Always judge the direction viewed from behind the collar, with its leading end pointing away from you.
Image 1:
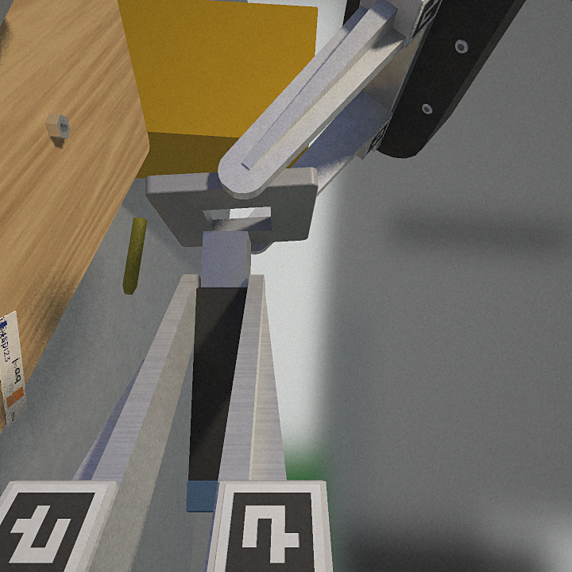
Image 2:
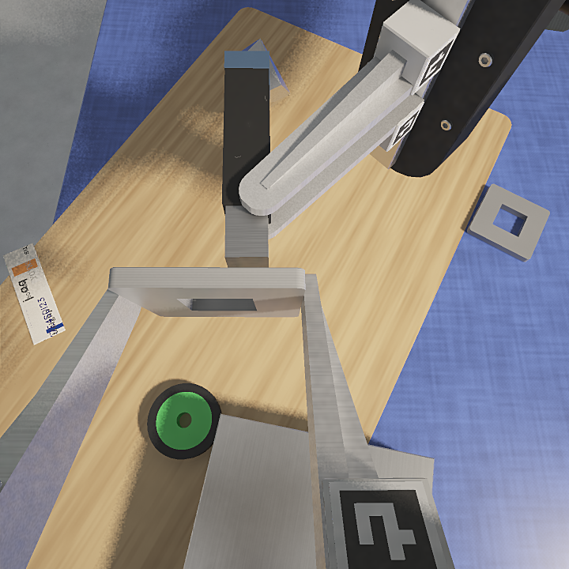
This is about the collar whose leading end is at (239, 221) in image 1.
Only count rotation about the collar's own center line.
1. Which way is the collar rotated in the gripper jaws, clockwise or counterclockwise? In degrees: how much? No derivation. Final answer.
0°
